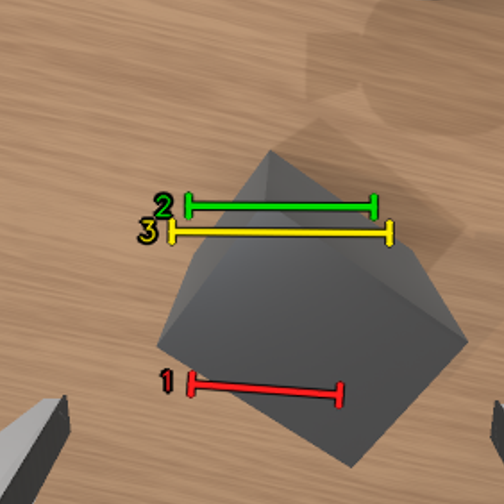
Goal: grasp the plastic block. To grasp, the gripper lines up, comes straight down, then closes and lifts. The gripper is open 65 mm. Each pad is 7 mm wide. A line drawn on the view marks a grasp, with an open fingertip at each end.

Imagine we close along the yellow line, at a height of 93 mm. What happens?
The fingers miss it, and close on air.
